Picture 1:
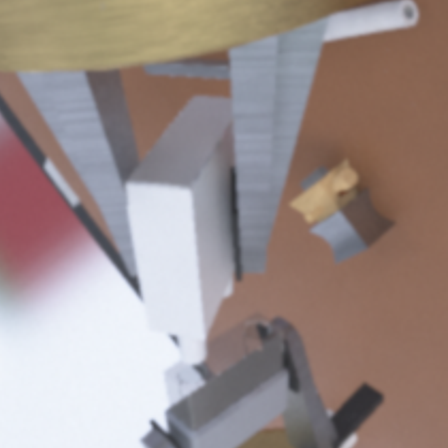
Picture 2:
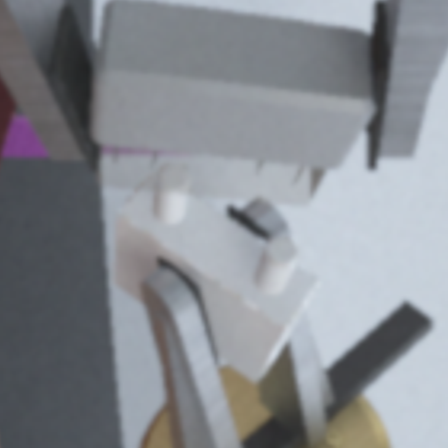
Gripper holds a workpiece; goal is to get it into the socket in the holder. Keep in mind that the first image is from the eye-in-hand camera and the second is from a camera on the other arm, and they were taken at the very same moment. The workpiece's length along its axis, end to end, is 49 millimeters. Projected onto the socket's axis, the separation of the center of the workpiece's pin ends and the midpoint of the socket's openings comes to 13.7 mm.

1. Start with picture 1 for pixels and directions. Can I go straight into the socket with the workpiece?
No. Swing the workpiece's tail end 2 degrees farther from the camera, pivoting on its tip. Roll it 33 degrees clockwise, as seen from its tail end. Shift the workpiece 4 mm right and 4 mm farther from the camera. Then push it straight in.

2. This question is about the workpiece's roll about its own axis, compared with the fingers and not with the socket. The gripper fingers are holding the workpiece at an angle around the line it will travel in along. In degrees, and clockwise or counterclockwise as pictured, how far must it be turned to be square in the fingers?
14 degrees, counterclockwise

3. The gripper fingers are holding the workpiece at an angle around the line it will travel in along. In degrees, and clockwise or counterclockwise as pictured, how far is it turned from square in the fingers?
14 degrees, clockwise
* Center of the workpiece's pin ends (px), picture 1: x=207, y=322
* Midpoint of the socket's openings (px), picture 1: x=225, y=350
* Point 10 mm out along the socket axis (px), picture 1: x=223, y=320
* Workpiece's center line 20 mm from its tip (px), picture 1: x=201, y=254
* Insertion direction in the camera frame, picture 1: [0.01, 0.75, 0.66]
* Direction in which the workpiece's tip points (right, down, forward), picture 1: [0.01, 0.72, 0.69]
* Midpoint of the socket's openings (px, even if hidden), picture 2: x=206, y=166
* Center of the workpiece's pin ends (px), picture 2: x=228, y=213
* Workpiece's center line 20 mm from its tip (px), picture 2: x=214, y=260
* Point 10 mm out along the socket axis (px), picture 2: x=198, y=194
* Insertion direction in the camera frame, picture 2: [0.24, -0.38, -0.89]
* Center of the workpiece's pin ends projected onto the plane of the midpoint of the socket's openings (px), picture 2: x=241, y=176
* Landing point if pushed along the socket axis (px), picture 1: x=211, y=363
